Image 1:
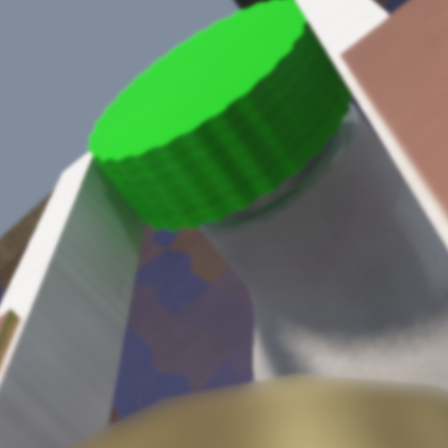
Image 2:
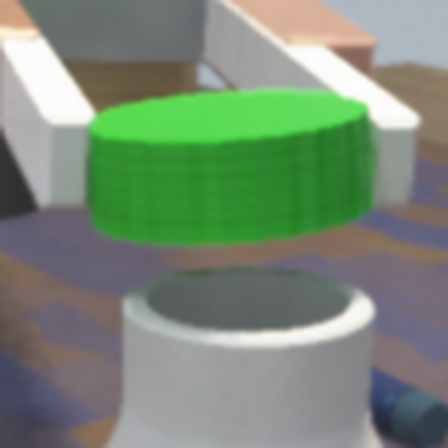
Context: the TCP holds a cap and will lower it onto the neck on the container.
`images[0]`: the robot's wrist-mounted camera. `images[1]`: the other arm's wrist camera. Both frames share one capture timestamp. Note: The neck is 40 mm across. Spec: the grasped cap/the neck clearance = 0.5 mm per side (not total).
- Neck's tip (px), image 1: [271, 161]
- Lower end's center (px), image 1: [242, 142]
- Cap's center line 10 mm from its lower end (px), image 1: [212, 100]
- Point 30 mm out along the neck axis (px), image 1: [182, 46]
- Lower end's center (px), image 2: [232, 212]
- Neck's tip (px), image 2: [248, 300]
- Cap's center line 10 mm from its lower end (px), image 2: [228, 151]
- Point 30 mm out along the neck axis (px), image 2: [252, 114]
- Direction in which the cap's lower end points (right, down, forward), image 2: [0.07, 0.94, 0.33]
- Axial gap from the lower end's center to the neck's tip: 0.011 m
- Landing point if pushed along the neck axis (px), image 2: [231, 278]
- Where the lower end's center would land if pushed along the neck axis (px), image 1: [277, 187]

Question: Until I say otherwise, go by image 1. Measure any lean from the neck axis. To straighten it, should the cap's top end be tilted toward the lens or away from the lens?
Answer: Away from the lens, 4 degrees.

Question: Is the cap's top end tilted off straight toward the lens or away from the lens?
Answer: Toward the lens, 4 degrees.

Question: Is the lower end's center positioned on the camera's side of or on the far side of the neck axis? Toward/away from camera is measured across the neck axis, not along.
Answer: Camera's side

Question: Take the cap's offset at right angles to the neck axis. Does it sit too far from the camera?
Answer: No.

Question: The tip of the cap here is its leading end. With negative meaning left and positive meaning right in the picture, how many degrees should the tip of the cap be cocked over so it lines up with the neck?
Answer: 3°

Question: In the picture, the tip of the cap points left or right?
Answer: left

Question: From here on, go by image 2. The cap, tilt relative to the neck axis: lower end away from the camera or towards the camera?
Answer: Towards

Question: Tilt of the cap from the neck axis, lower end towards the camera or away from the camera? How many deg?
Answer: 2° towards
